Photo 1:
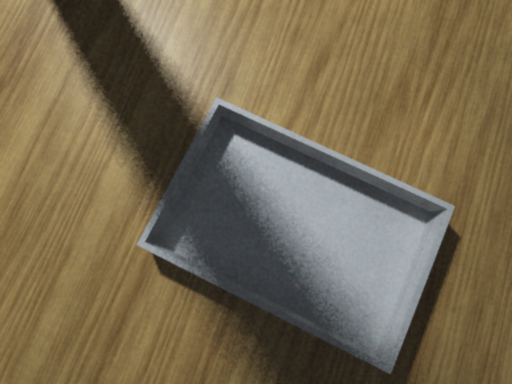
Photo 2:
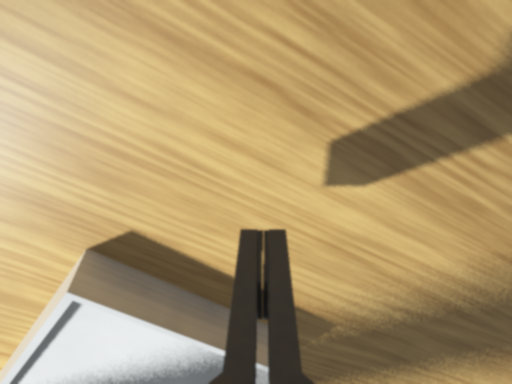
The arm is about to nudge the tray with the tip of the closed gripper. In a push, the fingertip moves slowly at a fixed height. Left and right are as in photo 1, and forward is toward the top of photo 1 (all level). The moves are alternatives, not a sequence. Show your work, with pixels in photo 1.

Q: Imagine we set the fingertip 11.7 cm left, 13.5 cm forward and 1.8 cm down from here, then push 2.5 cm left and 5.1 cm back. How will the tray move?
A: Center of mass: [294, 226]
Path: [340, 126] to [310, 192]
The line of the push goes through the center of mass.
That leaves almost no lever to turn it.
Answer: It slides along with almost no turn.

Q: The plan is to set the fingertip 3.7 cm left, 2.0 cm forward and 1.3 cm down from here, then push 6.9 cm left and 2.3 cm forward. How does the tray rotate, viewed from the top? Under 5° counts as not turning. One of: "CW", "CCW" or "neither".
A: Center of mass: [294, 226]
Path: [468, 283] to [364, 249]
The line of the push goes through the center of mass.
That leaves almost no lever to turn it.
Answer: neither
